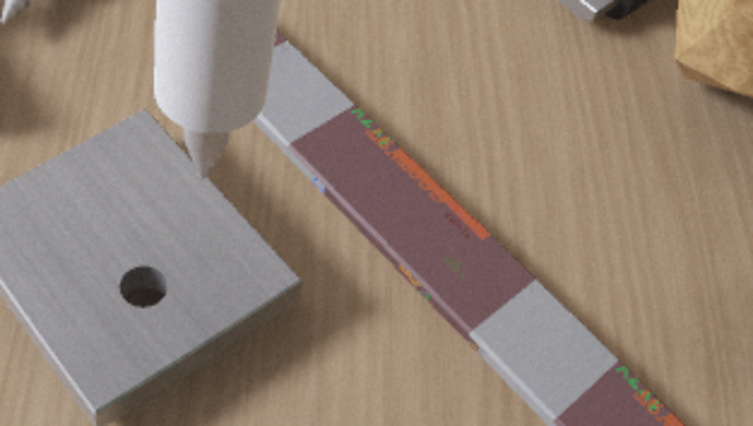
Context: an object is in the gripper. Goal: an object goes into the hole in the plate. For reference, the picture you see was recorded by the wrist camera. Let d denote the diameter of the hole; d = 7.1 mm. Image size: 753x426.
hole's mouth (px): (143, 286)
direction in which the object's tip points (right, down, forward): [-0.06, 0.67, 0.74]
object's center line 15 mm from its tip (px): (210, 88)
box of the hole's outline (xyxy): [119, 266, 167, 307]
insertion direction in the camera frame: [-0.03, 0.67, 0.74]
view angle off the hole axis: 29.9 deg
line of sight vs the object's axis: 36.5 deg
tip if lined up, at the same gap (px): (137, 129)

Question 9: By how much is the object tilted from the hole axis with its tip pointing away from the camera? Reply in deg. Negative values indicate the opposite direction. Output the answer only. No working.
-0.3
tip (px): (202, 176)

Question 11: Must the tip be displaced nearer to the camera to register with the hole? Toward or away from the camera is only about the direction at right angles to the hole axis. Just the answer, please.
no

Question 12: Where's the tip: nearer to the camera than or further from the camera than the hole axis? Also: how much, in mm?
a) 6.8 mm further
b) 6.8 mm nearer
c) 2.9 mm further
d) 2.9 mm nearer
b
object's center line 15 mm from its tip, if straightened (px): (206, 89)
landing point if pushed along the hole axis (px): (196, 327)
